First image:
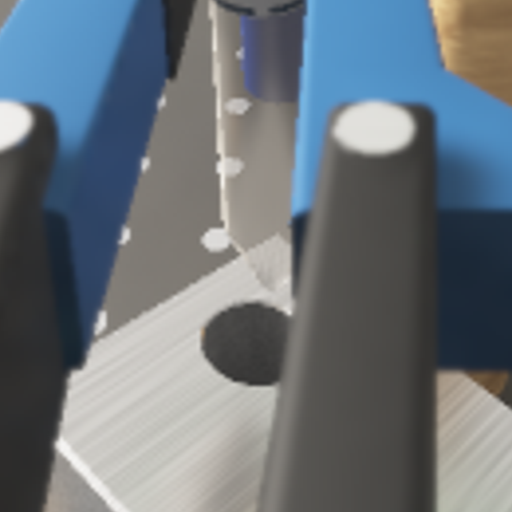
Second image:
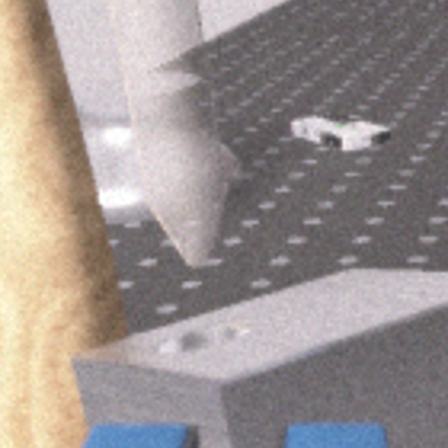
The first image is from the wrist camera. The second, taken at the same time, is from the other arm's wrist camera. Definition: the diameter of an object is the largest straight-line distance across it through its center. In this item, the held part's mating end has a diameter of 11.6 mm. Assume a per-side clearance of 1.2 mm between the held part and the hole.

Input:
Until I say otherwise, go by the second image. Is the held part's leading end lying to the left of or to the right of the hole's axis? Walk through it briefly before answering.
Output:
Tip at (198, 263), hole at (200, 338)
Gap along the axis ≈ 10.9 mm
Pushed straight in, it lands at (214, 335)
Its miss has a component of 14.4 px right
Scale that way ≈ 6.78 px/mm
Offset = 14.4 / 6.78 = 2.1 mm
Answer: right
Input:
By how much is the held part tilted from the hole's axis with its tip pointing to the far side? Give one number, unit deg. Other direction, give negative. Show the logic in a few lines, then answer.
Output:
If it were straight, the held part would be seen about 82° from end-on
It's seen about 71° from end-on
Its back end leans 82 - 71 = 11° to the near side, so its tip points to the far side
Answer: 11
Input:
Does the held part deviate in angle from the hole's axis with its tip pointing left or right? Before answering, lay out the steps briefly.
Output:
Tip at (198, 263)
30 mm back along its center line: (163, 57)
If it were straight, that would be at (153, 56)
The difference has a component of 9.4 px right
At about 7.23 px/mm, that's 9.4 / 7.23 = 1.3 mm
Its back end leans asin(1.3 / 30) = 2° that way, so its tip points left
Answer: left
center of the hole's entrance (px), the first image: (256, 340)
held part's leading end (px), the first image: (273, 282)
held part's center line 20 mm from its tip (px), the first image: (268, 154)
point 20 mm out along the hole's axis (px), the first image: (278, 210)
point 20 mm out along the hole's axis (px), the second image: (170, 205)
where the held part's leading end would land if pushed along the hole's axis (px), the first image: (261, 353)
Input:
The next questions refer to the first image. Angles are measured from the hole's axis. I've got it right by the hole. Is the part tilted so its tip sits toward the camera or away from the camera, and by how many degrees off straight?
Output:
Tip away from the camera, 7°
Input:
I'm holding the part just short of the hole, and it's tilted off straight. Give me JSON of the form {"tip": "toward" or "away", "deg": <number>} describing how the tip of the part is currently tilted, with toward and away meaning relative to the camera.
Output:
{"tip": "away", "deg": 7}
